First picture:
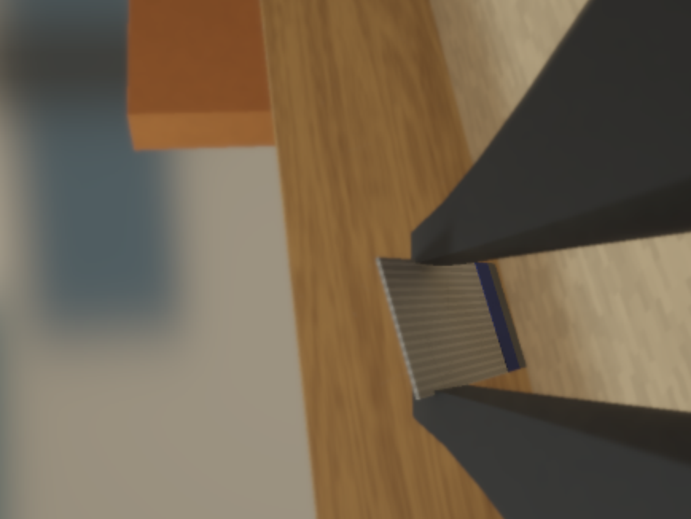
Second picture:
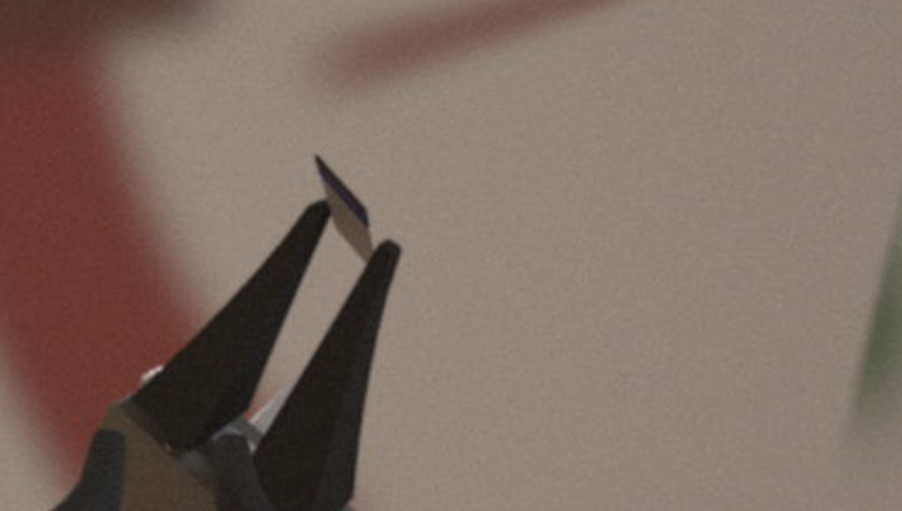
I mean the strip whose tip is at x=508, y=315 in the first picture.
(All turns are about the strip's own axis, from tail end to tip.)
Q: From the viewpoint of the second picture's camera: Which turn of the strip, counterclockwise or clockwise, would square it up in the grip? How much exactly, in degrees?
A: 16.1 degrees counterclockwise

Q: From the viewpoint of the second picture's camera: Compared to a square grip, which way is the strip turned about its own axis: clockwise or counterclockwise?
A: clockwise

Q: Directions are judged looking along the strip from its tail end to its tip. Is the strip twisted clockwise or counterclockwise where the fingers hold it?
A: counterclockwise
